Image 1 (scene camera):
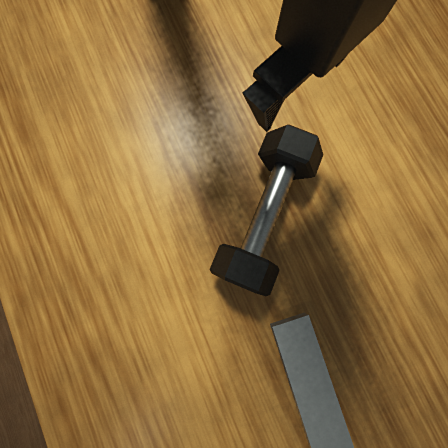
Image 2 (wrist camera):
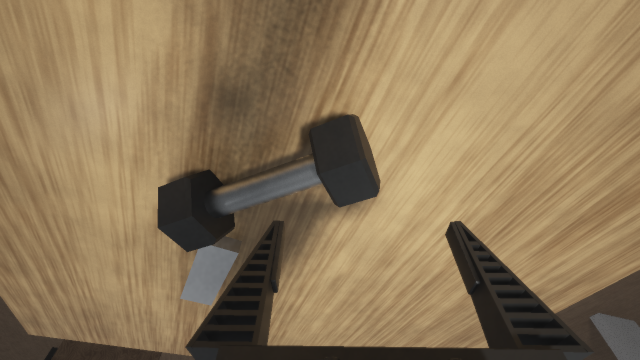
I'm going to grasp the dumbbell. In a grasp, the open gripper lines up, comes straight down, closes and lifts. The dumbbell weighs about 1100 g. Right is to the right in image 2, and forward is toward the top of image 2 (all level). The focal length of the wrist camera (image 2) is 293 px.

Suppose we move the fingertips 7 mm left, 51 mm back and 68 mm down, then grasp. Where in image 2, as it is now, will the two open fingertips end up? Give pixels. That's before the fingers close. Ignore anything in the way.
(290, 201) and (390, 201)

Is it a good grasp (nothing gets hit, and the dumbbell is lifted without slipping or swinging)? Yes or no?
No

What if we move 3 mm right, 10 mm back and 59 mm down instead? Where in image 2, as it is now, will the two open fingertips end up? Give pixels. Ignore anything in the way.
(300, 165) and (418, 165)

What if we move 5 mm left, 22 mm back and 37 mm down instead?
(286, 203) and (409, 203)

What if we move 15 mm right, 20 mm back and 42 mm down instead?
(319, 196) and (441, 196)

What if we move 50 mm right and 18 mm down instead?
(387, 200) and (536, 200)

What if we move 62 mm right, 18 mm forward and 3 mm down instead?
(426, 195) and (604, 195)

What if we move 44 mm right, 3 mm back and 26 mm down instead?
(372, 193) and (513, 193)

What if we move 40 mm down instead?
(292, 172) and (424, 172)
